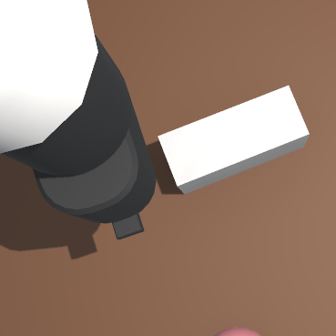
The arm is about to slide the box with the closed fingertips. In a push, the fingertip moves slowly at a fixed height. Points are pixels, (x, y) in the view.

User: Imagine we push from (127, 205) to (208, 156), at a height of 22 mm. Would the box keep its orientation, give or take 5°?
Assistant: Yes

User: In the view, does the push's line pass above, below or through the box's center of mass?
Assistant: Through it

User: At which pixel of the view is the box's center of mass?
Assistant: (234, 141)

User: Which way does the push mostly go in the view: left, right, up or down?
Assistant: right
